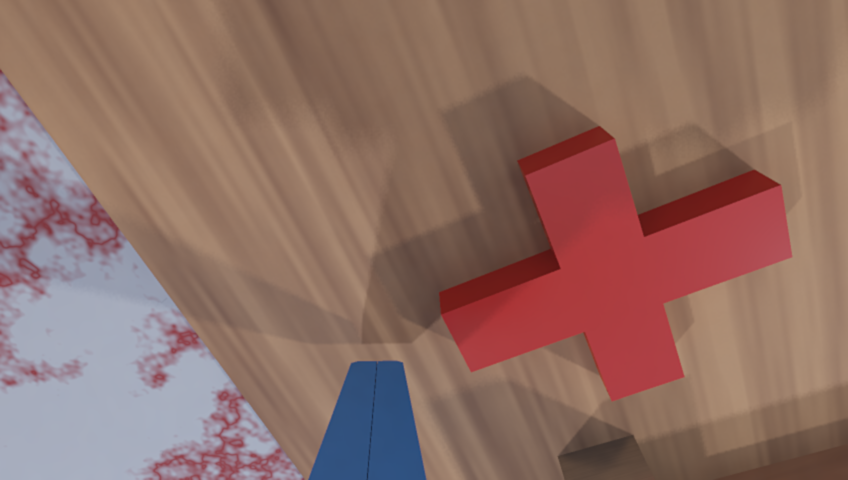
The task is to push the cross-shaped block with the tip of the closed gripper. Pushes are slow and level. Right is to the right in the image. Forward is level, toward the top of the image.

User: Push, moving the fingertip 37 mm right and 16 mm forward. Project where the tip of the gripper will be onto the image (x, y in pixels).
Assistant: [516, 314]

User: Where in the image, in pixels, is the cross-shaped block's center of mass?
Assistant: [606, 275]

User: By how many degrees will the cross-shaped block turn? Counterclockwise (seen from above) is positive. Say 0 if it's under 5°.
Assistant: 0
